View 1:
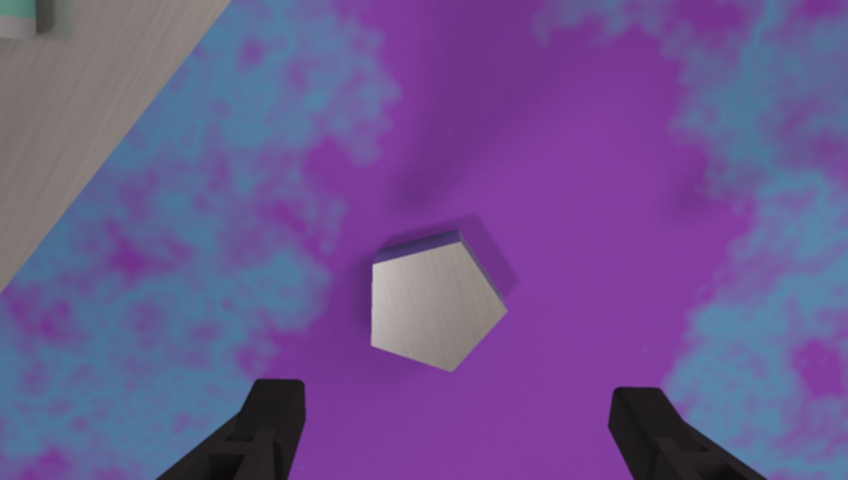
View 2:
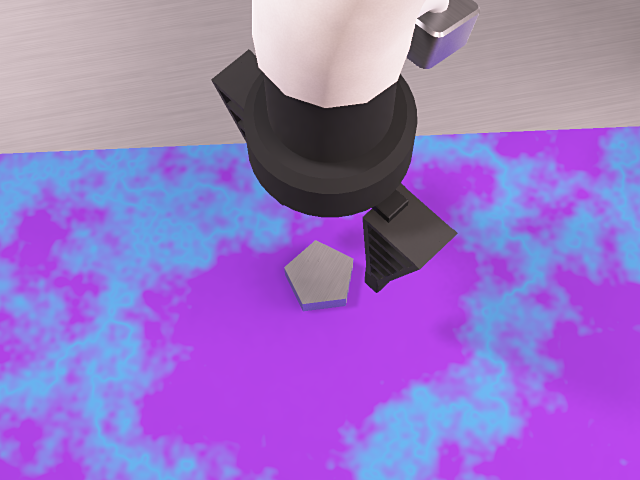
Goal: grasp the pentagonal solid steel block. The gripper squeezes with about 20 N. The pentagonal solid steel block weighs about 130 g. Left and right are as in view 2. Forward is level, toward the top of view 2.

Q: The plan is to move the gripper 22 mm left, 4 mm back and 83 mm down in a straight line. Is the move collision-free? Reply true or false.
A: false
